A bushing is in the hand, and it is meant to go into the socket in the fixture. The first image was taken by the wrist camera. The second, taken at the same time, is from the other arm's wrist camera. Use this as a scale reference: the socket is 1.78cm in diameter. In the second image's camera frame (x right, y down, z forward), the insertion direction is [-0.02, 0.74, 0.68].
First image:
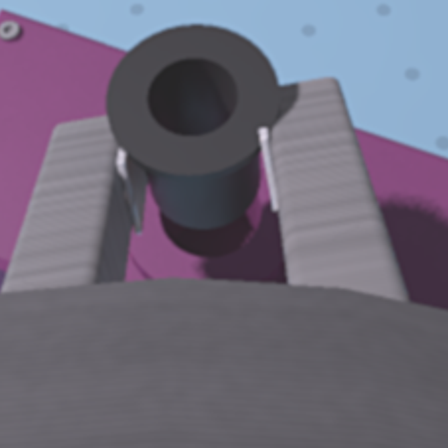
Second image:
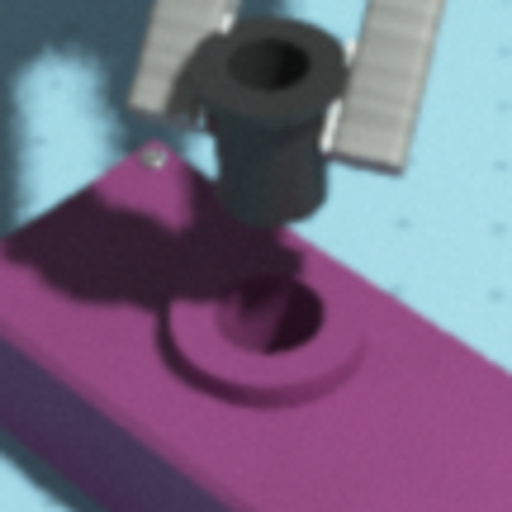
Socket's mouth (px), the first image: [210, 209]
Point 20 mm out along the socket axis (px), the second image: [266, 220]
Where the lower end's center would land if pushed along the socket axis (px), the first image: [213, 233]
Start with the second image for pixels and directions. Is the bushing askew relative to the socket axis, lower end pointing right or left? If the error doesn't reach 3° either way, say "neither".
neither
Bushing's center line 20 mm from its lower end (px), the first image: [195, 112]
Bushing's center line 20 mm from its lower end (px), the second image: [269, 87]
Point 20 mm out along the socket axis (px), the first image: [202, 157]
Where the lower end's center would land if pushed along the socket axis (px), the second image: [276, 294]
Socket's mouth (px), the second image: [269, 313]
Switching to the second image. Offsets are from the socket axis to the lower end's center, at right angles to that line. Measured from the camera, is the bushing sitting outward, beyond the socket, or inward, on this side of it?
Outward
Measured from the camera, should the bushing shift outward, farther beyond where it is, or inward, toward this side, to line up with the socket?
Inward
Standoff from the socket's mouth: 22 mm
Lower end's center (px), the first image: [204, 176]
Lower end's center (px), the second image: [273, 189]
